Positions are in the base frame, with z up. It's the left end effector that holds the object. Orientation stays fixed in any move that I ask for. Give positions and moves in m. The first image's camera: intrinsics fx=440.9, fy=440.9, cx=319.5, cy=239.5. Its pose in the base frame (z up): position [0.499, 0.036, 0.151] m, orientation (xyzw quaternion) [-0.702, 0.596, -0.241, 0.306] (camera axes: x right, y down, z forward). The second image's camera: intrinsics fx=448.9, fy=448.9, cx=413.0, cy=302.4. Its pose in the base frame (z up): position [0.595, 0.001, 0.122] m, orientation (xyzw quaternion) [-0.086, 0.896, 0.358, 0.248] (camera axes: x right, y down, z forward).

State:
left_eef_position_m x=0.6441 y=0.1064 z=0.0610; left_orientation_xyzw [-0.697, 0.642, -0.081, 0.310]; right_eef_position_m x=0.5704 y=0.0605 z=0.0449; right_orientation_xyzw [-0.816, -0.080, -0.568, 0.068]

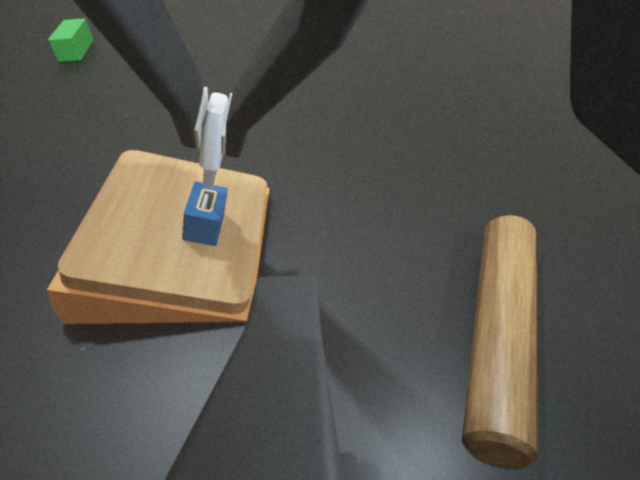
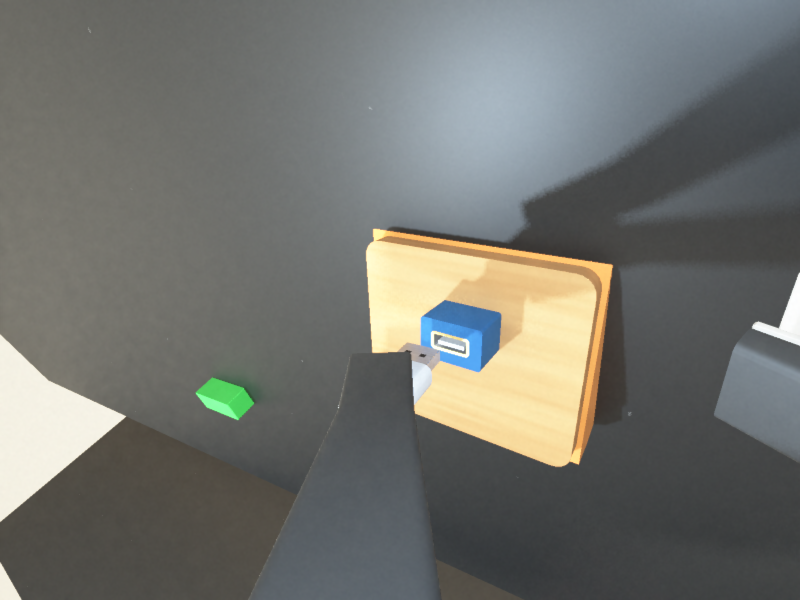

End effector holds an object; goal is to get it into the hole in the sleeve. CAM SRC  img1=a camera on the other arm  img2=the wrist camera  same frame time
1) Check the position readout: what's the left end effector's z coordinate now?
0.0610
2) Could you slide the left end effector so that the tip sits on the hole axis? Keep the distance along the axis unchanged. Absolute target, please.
x=0.6389 y=0.1052 z=0.0609
